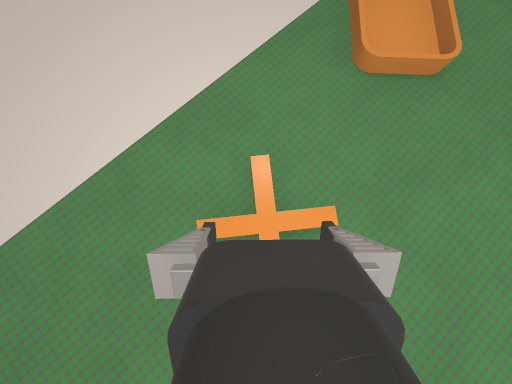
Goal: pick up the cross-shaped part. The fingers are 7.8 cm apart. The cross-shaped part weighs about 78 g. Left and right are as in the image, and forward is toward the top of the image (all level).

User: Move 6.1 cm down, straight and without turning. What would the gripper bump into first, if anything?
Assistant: The cross-shaped part

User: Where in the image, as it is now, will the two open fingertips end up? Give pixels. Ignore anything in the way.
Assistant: (227, 232) and (302, 232)

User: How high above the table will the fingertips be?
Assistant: 0.2 cm
